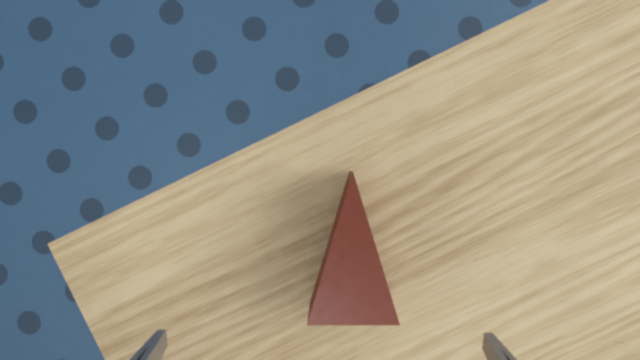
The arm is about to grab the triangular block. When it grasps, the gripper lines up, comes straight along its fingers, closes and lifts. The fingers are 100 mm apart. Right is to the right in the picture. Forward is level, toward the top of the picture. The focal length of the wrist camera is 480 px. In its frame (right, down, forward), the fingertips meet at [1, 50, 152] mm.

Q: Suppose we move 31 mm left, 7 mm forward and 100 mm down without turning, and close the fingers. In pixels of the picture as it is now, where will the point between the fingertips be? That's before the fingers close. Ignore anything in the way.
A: [266, 257]

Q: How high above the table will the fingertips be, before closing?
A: 14 mm

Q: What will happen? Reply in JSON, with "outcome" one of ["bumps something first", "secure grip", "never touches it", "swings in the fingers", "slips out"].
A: {"outcome": "bumps something first"}

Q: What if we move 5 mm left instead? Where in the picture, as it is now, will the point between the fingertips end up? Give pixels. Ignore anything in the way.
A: [308, 338]

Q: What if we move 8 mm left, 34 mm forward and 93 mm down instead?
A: [309, 206]

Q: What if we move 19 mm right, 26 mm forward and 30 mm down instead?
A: [375, 241]
